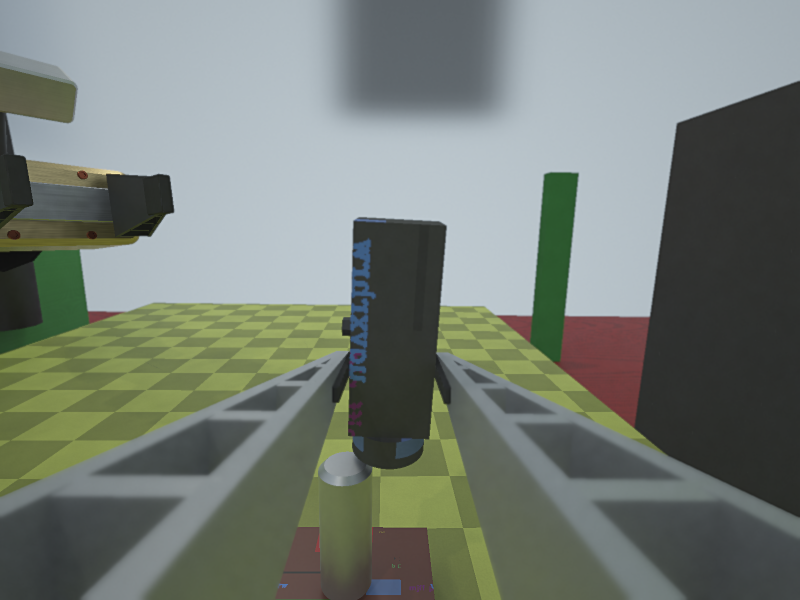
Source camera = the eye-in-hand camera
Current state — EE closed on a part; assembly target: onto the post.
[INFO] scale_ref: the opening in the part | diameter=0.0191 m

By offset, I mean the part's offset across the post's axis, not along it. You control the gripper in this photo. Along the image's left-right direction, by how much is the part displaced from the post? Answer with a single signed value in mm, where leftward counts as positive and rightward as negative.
-14.1 mm
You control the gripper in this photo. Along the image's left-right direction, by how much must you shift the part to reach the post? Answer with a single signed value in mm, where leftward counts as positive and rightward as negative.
+14.1 mm
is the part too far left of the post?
no
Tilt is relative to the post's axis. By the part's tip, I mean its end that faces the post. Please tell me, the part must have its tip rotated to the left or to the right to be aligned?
To the right.
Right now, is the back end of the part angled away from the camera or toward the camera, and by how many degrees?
Toward the camera, 4 degrees
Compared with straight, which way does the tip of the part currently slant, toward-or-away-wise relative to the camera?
Away from the camera
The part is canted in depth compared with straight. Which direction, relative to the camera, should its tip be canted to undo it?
Toward the camera
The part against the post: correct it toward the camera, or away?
toward the camera
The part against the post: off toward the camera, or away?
away
